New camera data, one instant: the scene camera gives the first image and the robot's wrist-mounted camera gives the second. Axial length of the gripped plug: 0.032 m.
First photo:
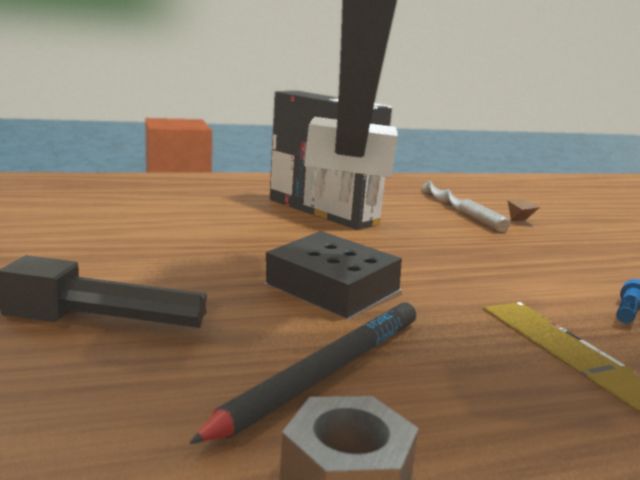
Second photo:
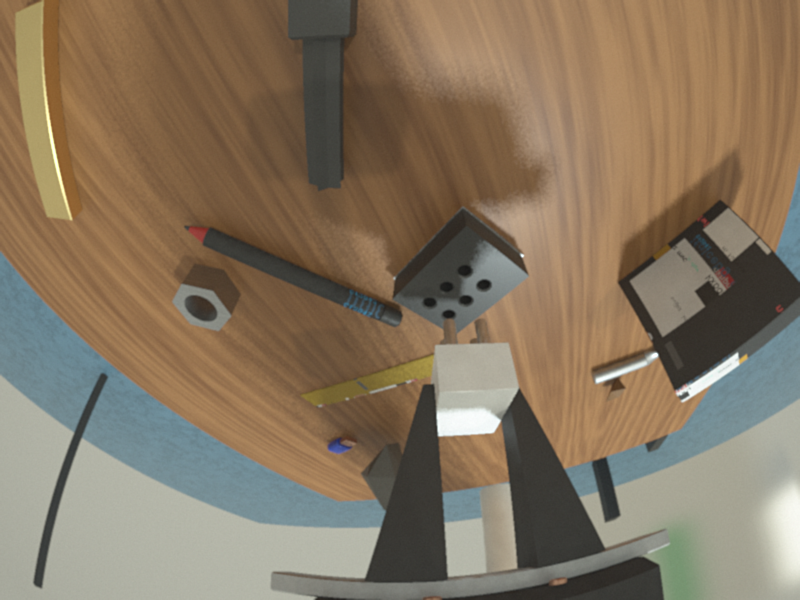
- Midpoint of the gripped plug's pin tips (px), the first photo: (344, 197)
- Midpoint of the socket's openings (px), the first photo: (342, 256)
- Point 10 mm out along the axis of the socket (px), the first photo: (342, 236)
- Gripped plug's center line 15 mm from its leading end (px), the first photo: (348, 164)
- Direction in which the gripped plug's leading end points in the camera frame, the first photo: [-0.12, 0.94, 0.31]
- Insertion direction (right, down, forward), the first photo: [-0.02, 0.93, 0.37]
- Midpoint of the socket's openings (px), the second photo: (456, 294)
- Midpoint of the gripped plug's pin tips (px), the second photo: (460, 341)
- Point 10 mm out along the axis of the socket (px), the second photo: (457, 309)
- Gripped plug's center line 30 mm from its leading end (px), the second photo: (470, 410)
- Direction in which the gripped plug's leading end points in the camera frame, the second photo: [-0.02, -0.74, 0.68]
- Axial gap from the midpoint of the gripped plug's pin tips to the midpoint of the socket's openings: 28.6 mm
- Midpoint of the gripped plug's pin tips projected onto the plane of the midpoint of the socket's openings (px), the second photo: (456, 295)
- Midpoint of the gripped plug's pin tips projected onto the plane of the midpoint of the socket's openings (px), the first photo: (342, 256)

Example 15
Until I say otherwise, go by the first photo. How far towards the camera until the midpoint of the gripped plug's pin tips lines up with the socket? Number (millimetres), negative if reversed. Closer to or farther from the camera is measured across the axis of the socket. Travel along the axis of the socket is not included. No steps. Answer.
0.3

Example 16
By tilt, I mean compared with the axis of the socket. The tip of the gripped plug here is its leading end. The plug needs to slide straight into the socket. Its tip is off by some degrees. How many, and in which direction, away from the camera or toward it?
4 degrees, toward the camera.

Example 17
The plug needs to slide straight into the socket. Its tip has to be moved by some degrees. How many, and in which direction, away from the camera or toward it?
4 degrees, away from the camera.

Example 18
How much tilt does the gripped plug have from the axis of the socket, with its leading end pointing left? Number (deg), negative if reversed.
6

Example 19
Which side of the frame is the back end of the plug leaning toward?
Right

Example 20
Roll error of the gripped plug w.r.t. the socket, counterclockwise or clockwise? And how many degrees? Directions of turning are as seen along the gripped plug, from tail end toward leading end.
Counterclockwise, 37°
